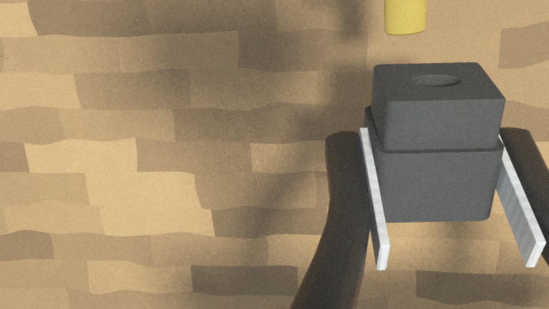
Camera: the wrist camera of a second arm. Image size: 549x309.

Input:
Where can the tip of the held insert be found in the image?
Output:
[405, 32]
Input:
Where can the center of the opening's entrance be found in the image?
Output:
[436, 80]
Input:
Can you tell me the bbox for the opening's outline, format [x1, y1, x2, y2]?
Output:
[412, 74, 460, 86]
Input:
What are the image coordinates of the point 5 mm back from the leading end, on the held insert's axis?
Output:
[405, 9]
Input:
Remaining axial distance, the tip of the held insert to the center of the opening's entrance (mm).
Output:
7.5 mm
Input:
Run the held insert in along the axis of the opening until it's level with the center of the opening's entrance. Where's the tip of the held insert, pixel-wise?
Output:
[402, 64]
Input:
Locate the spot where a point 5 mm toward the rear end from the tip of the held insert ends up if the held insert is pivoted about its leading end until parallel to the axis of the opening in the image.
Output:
[407, 9]
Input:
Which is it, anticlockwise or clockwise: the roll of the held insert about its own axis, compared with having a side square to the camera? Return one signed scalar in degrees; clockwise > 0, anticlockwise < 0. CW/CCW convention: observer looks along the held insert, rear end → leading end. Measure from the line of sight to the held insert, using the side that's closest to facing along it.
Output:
-11.0
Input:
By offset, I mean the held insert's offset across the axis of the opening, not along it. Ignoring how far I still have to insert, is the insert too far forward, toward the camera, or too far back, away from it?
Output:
It's too far back.
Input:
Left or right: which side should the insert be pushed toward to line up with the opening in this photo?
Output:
right
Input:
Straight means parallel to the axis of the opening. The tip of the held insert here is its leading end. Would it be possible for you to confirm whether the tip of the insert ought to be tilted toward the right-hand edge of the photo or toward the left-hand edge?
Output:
It ought to be tilted toward the left-hand edge.
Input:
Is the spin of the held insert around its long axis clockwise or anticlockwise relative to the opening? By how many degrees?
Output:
0.0°
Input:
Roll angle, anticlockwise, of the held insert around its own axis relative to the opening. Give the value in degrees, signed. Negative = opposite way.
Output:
0.0
